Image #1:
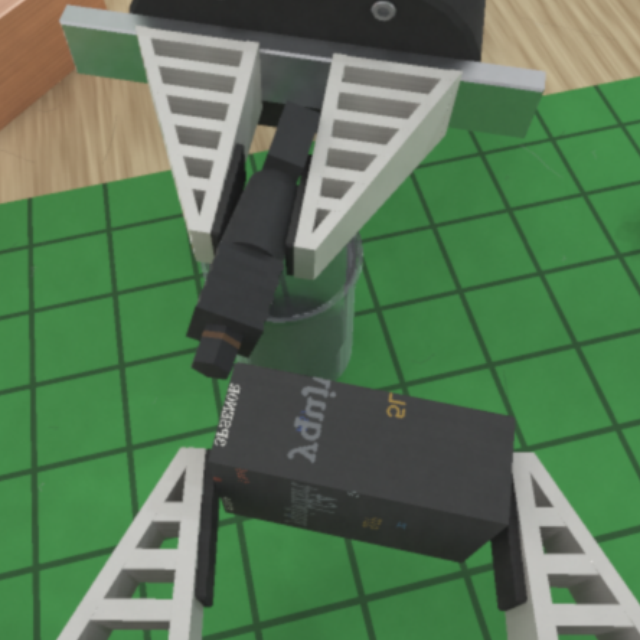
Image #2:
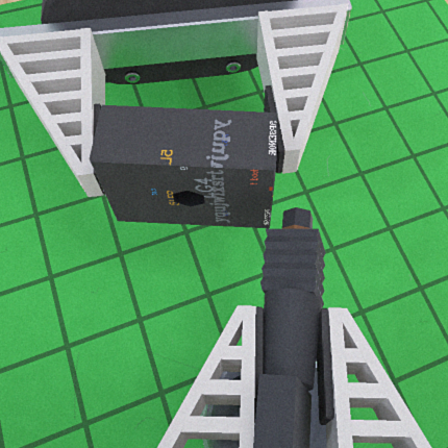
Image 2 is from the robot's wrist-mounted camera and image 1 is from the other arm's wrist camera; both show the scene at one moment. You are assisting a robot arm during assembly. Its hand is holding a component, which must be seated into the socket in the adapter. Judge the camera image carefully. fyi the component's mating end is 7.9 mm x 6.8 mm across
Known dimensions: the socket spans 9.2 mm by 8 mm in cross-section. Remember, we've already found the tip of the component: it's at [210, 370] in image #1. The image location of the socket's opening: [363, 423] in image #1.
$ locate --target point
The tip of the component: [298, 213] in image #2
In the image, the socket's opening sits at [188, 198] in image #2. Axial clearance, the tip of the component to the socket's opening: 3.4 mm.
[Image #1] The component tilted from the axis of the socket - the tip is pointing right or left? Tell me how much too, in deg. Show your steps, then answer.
Tip at [210, 370]
50 mm back along its center line: [286, 153]
If it were straight, that would be at [273, 150]
The difference has a component of 13.4 px right
At about 4.82 px/mm, that's 13.4 / 4.82 = 2.8 mm
Its tail end leans asin(2.8 / 50) = 3° that way, so its tip points left
=> left, 3°

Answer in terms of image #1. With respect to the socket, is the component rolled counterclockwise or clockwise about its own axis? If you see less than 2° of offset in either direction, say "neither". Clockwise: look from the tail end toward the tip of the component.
counterclockwise
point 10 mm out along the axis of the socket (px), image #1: [372, 369]
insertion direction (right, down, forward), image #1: [-0.20, 0.84, -0.50]
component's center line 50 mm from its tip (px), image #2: [284, 437]
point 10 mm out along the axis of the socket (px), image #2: [184, 235]
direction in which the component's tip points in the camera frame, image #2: [0.10, -0.85, 0.52]
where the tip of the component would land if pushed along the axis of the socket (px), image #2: [298, 201]
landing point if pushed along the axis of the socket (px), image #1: [205, 388]

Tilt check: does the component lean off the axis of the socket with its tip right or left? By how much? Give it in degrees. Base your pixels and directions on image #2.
right, 3°
